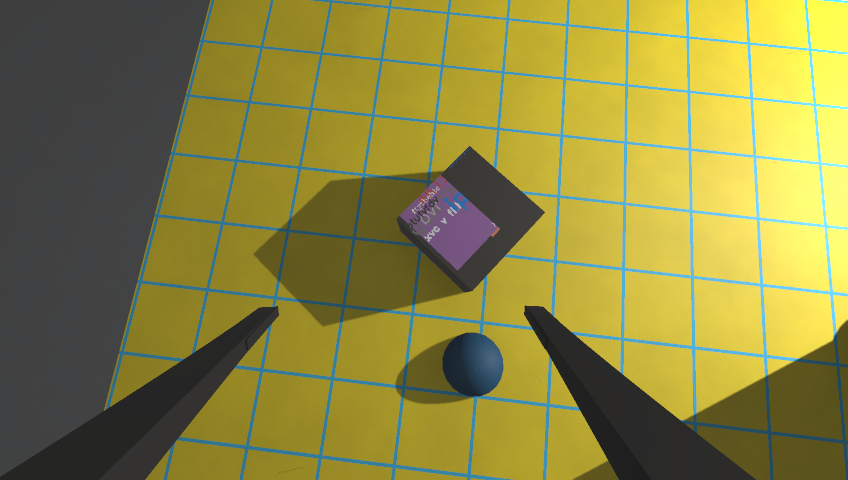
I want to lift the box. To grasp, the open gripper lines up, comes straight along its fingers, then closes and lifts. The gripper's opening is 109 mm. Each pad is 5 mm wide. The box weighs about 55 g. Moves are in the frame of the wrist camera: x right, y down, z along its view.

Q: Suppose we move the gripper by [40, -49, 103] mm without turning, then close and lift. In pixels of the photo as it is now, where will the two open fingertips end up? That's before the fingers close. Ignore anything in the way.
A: [390, 216] and [537, 215]

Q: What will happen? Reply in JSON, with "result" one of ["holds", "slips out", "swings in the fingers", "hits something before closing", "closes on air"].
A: {"result": "holds"}

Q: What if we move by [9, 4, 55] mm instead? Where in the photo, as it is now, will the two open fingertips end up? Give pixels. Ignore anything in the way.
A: [332, 298] and [512, 297]

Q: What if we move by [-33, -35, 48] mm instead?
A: [256, 234] and [444, 233]

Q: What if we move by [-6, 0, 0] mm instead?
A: [264, 310] and [509, 309]

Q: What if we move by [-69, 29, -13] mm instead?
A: [94, 388] and [362, 387]
